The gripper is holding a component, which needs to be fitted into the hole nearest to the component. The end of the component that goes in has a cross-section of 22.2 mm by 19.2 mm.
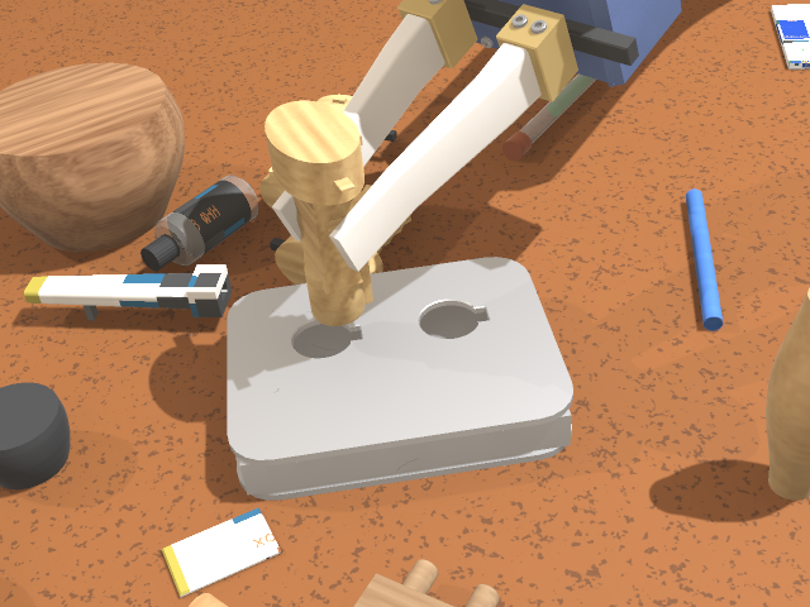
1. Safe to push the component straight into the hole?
Not yet. Turn the component 18° clockwise, as seen from its top. Move the component 7.3 mm to the left. Then guide it straight in.
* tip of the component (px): (338, 309)
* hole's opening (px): (322, 337)
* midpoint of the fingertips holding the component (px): (314, 239)
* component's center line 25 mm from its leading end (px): (329, 252)
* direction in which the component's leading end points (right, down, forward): [0.09, 0.78, 0.62]
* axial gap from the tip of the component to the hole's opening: 11.7 mm
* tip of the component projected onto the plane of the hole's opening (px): (342, 334)
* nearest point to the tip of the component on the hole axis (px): (318, 312)
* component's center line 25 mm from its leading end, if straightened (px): (329, 252)
